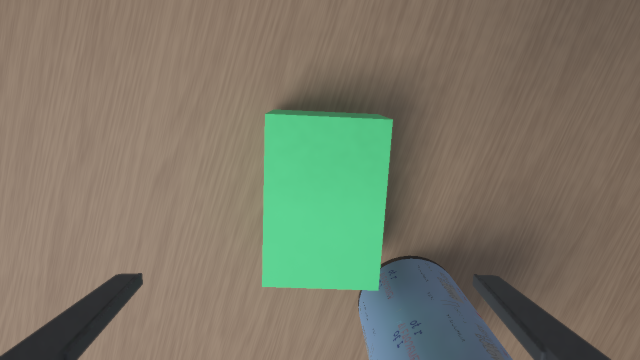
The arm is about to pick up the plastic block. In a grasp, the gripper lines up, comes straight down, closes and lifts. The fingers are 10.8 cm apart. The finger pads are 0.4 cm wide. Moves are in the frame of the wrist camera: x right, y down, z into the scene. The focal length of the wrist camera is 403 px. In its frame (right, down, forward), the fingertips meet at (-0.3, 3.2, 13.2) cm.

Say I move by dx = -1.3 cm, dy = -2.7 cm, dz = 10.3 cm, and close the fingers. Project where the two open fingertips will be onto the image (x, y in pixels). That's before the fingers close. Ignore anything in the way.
(199, 187) and (384, 189)

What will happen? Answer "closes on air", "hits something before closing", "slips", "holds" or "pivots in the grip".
holds

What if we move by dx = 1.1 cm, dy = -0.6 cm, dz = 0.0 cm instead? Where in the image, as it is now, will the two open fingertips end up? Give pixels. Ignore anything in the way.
(177, 260) and (506, 261)

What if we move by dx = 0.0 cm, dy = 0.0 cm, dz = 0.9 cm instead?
(154, 271) and (463, 273)

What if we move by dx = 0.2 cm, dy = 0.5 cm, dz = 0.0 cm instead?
(150, 293) and (479, 294)
